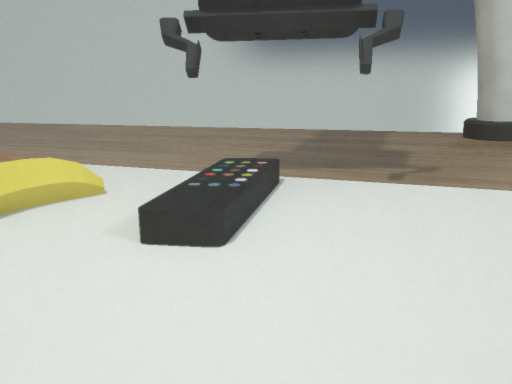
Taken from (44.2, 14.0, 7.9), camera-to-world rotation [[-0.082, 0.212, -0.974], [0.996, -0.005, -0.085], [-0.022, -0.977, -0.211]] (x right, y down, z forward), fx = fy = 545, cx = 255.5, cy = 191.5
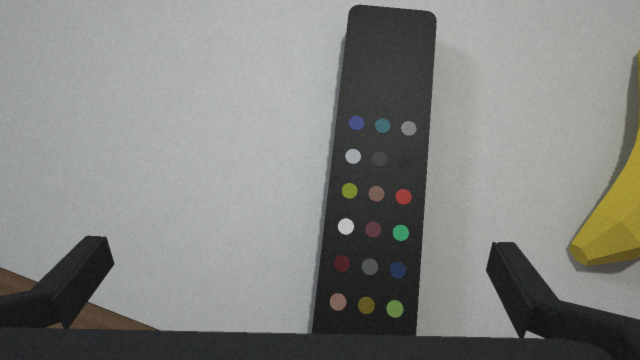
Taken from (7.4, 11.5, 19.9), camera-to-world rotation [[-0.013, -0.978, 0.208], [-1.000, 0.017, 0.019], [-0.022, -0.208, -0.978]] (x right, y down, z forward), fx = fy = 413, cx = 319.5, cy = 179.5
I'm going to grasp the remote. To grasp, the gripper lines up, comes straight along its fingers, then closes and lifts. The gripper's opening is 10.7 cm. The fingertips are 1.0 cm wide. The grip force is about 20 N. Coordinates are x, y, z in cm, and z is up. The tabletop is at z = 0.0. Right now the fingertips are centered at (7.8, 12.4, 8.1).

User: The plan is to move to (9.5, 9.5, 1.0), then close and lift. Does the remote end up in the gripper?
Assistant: Yes.

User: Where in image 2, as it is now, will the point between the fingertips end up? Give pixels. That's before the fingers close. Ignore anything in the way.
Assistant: (372, 218)

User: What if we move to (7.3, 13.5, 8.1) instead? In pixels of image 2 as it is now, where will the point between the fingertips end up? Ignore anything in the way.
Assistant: (257, 271)

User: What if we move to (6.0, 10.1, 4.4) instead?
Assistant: (367, 307)
